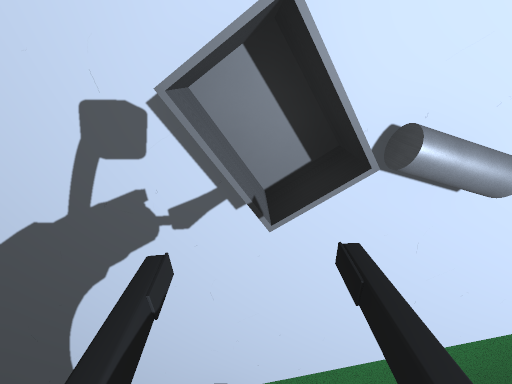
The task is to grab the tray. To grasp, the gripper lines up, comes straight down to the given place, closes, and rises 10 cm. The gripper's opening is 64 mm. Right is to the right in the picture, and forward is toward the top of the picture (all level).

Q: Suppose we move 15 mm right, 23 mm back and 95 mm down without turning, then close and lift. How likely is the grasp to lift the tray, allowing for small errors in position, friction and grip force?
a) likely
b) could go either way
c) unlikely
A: c
